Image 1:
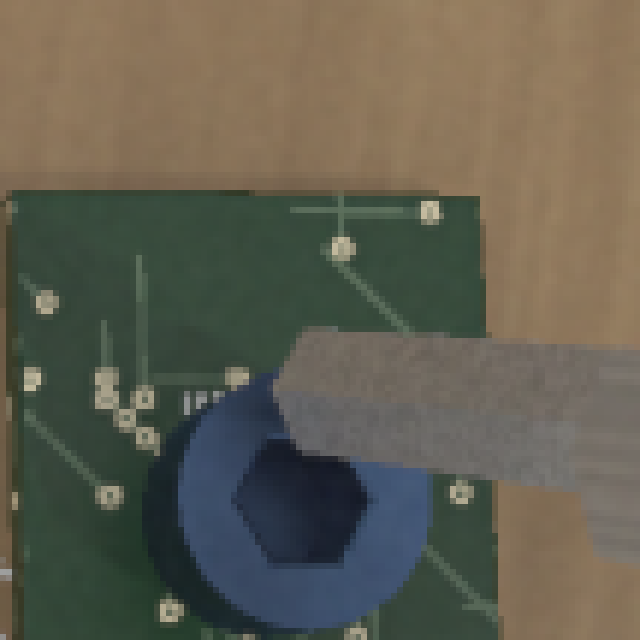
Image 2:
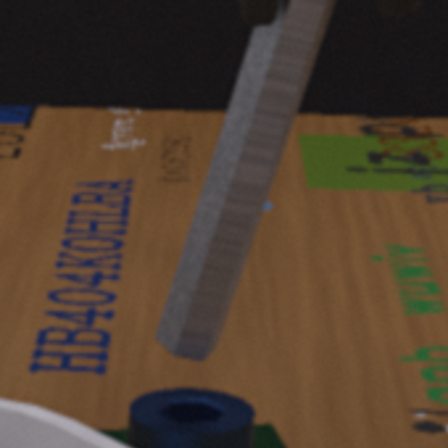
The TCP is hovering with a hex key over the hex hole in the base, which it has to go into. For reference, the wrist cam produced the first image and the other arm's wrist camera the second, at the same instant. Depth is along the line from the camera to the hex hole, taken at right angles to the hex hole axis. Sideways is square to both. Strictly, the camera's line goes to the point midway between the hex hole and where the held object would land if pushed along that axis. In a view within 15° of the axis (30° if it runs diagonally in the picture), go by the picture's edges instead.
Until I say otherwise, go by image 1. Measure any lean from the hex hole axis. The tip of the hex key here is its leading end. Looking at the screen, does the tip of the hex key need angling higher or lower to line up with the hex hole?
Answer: Lower

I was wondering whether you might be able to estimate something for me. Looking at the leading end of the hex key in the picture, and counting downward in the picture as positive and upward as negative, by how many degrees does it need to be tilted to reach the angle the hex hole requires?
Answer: +14.4°

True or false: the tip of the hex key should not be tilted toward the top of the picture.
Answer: True

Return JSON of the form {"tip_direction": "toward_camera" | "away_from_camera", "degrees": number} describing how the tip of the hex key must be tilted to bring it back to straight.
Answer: {"tip_direction": "away_from_camera", "degrees": 7.8}

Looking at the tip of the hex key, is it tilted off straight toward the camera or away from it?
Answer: Toward

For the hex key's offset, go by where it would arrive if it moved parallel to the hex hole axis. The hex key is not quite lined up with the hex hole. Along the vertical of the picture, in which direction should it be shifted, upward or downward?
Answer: Downward

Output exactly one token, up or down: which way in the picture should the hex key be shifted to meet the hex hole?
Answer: down

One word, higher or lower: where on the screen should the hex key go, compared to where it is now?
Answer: lower
